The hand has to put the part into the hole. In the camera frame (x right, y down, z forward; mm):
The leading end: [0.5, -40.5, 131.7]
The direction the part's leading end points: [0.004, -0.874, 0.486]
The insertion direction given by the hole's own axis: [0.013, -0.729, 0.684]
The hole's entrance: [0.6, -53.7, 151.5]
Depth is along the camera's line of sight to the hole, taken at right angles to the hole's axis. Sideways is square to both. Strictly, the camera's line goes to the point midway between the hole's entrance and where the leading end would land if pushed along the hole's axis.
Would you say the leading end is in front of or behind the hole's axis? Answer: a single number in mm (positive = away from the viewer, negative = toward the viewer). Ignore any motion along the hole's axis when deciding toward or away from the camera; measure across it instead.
-5.4

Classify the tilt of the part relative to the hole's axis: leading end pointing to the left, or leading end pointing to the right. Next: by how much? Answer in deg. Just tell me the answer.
1° left

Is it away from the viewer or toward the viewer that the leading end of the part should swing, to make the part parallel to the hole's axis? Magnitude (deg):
14° away
